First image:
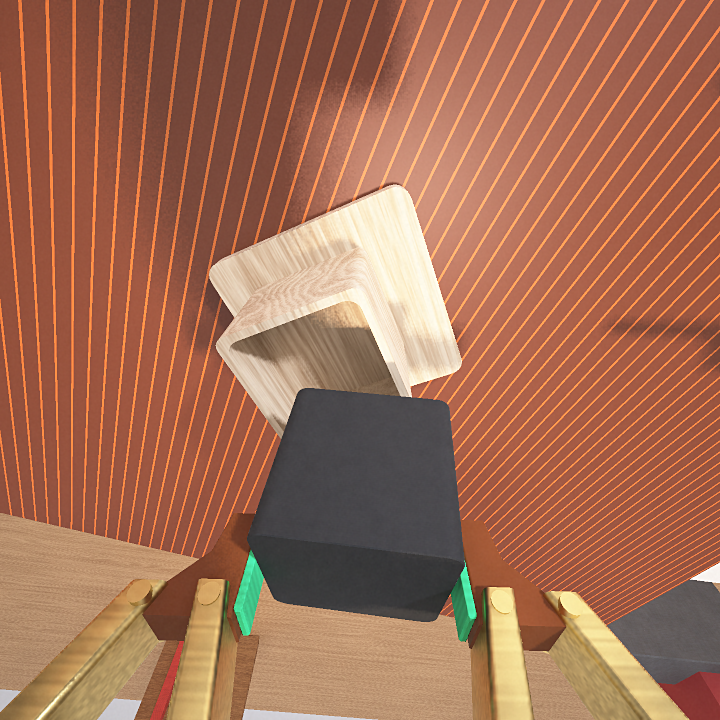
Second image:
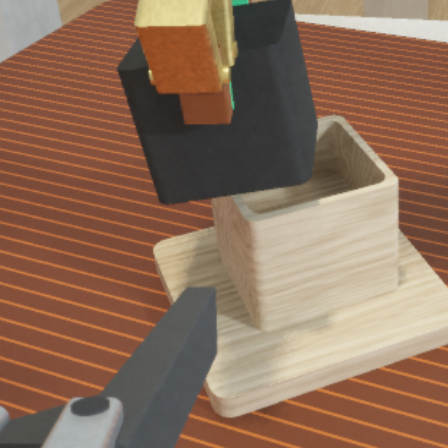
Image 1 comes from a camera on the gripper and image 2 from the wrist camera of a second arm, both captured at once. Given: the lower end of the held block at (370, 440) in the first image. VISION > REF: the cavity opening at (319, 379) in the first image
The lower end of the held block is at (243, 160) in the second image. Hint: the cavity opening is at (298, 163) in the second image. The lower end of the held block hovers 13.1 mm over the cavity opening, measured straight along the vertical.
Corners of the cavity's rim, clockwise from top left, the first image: (223, 346), (356, 296), (406, 409), (291, 443)
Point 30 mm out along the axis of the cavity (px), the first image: (306, 441)
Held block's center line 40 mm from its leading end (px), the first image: (355, 566)
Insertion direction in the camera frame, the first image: [0.01, -0.52, 0.85]
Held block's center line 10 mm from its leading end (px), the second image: (236, 132)
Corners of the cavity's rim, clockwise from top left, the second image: (211, 147), (335, 118), (390, 180), (253, 216)
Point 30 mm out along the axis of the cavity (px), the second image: (292, 86)
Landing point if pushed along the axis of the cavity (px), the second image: (246, 193)
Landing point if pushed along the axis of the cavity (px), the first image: (370, 415)

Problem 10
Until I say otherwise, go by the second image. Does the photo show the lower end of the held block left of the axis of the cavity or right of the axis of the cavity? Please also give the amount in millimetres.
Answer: Left, 18 mm

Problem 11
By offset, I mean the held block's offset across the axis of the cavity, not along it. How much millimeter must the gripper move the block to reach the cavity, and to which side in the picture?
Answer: 18 mm to the right

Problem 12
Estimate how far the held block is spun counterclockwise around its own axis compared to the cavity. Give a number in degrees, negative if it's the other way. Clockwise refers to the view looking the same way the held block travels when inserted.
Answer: -24

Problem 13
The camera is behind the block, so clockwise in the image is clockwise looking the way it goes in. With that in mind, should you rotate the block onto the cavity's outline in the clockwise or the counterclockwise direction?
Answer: Rotate it in the counterclockwise direction.

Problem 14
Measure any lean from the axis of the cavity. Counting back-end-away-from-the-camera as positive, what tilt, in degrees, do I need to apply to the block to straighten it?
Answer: -6 degrees

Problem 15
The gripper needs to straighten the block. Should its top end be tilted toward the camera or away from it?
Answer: toward

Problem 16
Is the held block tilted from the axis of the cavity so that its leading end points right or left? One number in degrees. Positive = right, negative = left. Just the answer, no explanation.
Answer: 8

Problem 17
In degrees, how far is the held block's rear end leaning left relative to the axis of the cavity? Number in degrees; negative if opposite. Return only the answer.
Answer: 8

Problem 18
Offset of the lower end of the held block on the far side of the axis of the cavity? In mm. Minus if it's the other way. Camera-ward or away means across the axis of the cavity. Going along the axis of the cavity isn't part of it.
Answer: -16

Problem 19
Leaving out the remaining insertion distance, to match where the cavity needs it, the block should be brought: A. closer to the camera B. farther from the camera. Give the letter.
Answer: B
